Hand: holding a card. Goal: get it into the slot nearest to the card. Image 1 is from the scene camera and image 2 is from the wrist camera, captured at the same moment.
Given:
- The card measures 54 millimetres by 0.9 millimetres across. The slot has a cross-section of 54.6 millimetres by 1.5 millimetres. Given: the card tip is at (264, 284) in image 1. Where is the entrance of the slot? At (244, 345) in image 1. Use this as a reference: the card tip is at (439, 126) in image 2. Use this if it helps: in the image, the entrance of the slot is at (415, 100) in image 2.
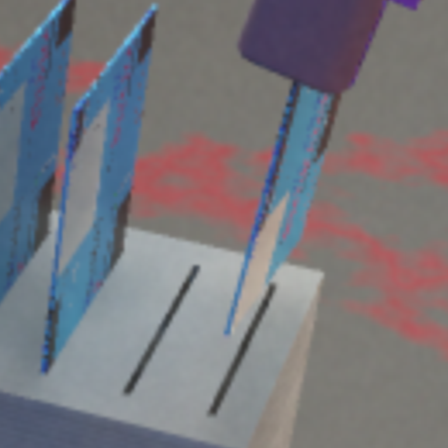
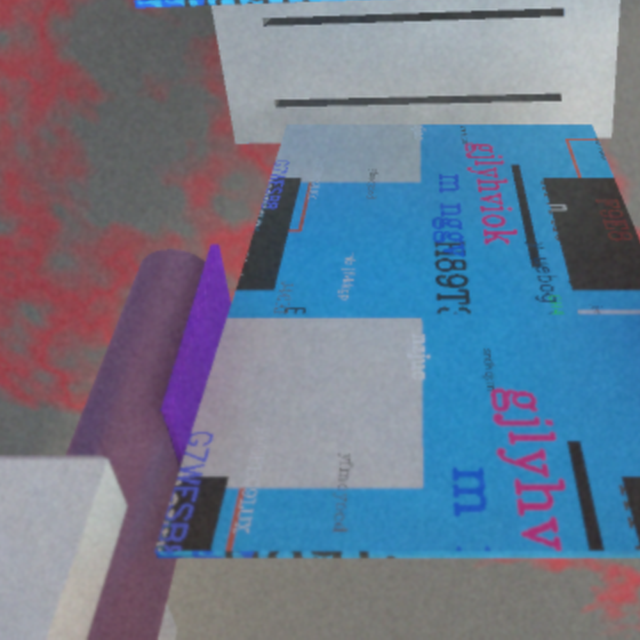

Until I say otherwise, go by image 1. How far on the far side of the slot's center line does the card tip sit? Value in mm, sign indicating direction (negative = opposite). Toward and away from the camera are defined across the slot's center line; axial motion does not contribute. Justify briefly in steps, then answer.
Image 1: tip at (264, 284), slot at (244, 345)
Image 2: tip at (439, 126), slot at (415, 100)
Let g be the gap along the axis, d the offset away from image 1's camera, and s the offset to the right in image 1
s ≈ 1.6 mm
In image 1 it looks 11.9 mm out along the axis: 0.87 g + 0.49 d = 11.9
In image 2 it looks 5.3 mm across the axis (right is positive): 0.91 d + 0.42 s = 5.3
Solving: g = 10.8 mm, d = 5.1 mm
=> +5.1

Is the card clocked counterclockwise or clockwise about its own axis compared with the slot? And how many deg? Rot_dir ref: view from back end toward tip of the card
3° clockwise

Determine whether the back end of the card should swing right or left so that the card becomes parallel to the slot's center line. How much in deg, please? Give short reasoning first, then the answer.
Tip at (264, 284)
30 mm back along its center line: (305, 135)
If it were straight, that would be at (291, 137)
The difference has a component of 14.2 px right
At about 5.59 px/mm, that's 14.2 / 5.59 = 2.5 mm
Its back end leans asin(2.5 / 30) = 5° that way, so its tip points left
=> 5° left

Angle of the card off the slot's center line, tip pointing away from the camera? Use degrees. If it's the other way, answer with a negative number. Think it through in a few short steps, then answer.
If it were straight, the card would be seen about 63° from end-on
It's seen about 67° from end-on
Its back end leans 67 - 63 = 4° farther from the camera, so its tip points closer to the camera
=> -4
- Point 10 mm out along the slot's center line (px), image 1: (252, 299)
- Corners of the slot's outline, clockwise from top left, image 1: (269, 284), (277, 286), (216, 414), (208, 412)
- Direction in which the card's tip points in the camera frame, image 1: [-0.18, 0.85, 0.50]
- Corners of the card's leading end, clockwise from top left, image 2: (294, 123), (584, 123), (583, 128), (295, 128)
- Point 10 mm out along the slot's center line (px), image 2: (410, 119)
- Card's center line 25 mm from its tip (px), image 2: (443, 198)
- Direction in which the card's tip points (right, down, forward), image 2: [0.00, -0.54, 0.84]
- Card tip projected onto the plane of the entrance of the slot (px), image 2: (443, 104)
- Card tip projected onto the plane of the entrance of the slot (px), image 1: (255, 334)

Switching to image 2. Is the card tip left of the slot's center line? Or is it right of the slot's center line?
Right

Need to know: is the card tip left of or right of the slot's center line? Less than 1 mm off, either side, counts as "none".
Right

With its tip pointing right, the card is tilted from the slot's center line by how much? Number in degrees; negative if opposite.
-6

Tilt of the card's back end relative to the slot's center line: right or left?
Right
